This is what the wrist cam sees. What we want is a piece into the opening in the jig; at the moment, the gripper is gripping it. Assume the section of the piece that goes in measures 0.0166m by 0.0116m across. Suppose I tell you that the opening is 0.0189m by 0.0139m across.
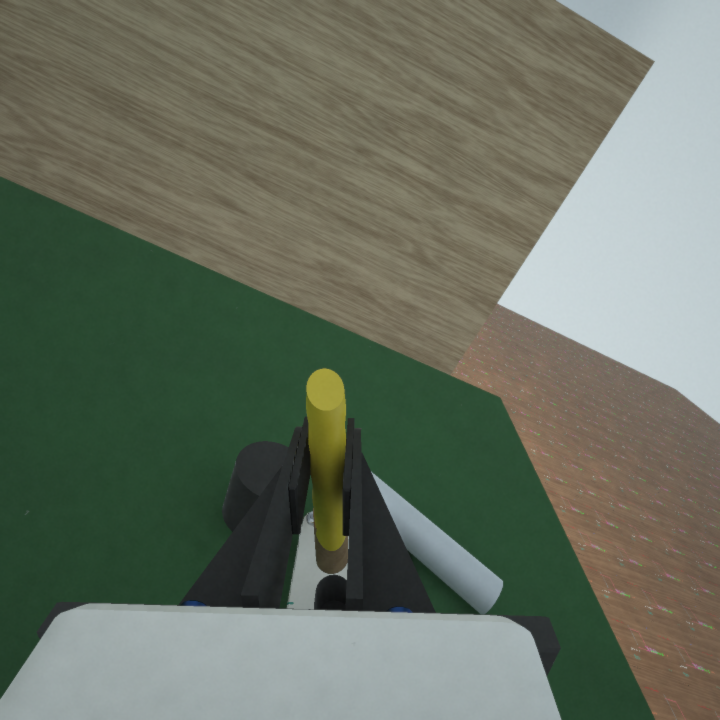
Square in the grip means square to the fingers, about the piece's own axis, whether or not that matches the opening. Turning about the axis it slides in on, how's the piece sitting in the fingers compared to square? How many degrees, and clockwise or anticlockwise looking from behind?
9 degrees anticlockwise
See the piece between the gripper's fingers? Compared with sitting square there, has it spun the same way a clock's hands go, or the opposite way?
It has spun the opposite way to a clock's hands, by 9°.
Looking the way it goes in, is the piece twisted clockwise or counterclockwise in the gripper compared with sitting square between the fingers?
It's twisted counterclockwise in the gripper.
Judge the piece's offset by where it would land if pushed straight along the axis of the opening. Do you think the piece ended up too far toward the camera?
No
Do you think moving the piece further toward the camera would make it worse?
No
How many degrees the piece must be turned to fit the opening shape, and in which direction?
9° clockwise
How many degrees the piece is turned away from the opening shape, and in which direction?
9° counterclockwise
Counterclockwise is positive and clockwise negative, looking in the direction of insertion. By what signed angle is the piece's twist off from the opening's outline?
+9°
